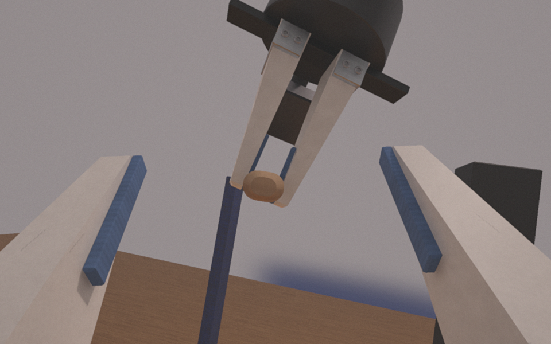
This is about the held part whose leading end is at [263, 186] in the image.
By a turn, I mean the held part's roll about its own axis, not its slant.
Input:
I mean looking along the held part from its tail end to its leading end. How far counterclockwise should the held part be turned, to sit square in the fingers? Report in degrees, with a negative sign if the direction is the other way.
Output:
15

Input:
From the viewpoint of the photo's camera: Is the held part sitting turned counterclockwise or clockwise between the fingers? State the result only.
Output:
Counterclockwise

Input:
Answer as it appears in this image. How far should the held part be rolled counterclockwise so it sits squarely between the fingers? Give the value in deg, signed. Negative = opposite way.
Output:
-15

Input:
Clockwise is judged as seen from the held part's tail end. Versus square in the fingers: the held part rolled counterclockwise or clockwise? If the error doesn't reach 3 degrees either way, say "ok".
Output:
Clockwise
